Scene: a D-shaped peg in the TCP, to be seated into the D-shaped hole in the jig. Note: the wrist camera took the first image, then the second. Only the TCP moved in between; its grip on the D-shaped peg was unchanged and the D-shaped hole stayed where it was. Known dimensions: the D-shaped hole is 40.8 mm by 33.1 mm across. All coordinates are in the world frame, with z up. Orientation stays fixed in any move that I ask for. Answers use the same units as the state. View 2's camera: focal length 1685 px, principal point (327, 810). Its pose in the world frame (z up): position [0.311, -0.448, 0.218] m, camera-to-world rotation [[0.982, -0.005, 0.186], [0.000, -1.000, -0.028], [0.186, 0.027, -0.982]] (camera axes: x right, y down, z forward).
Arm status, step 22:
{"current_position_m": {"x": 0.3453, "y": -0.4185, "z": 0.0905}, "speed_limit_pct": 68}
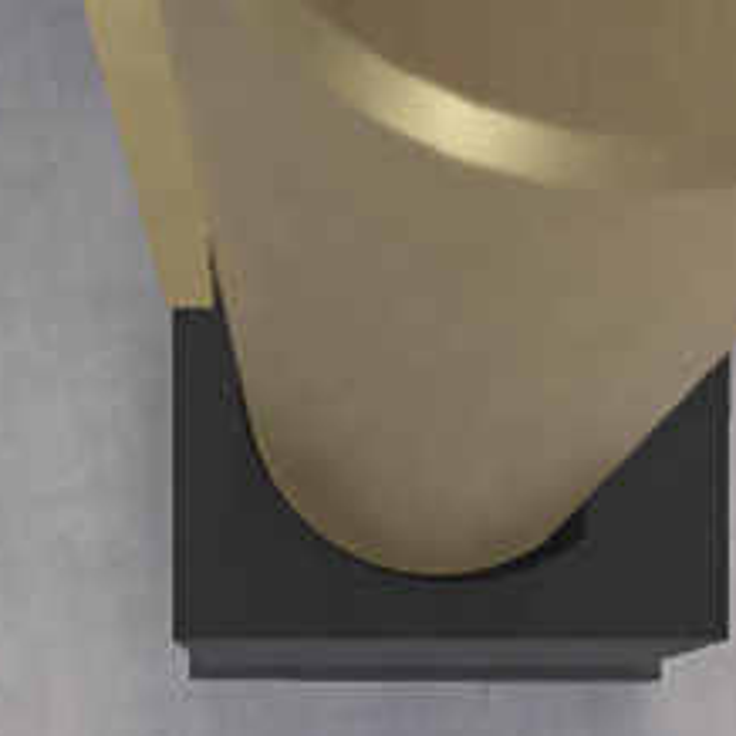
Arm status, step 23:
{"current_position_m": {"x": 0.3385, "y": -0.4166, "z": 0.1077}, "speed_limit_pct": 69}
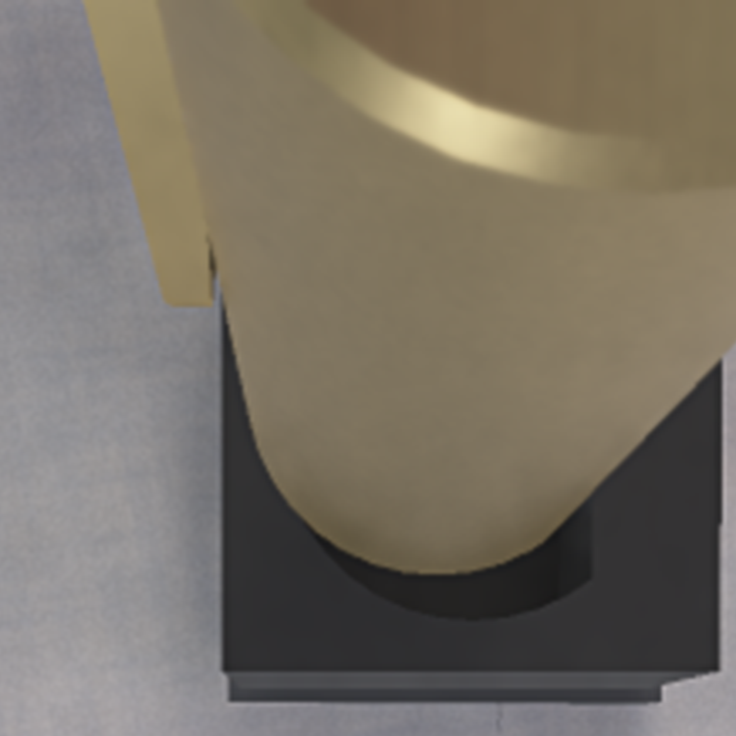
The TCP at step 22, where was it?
{"x": 0.3453, "y": -0.4185, "z": 0.0905}
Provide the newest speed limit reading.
69%
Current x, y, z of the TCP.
{"x": 0.3385, "y": -0.4166, "z": 0.1077}
